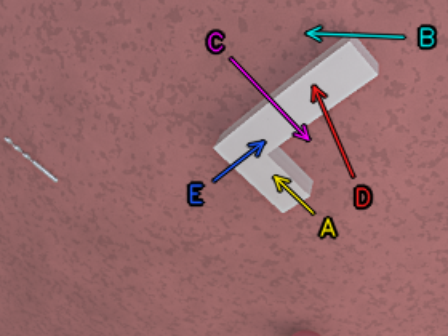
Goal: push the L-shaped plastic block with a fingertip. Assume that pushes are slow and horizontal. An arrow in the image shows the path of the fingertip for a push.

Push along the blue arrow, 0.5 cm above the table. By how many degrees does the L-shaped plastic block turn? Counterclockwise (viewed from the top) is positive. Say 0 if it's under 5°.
0

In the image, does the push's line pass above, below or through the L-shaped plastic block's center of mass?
Through it

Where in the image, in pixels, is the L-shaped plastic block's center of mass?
(287, 126)

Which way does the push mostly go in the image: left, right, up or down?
right

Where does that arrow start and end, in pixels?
From (214, 180) to (263, 142)
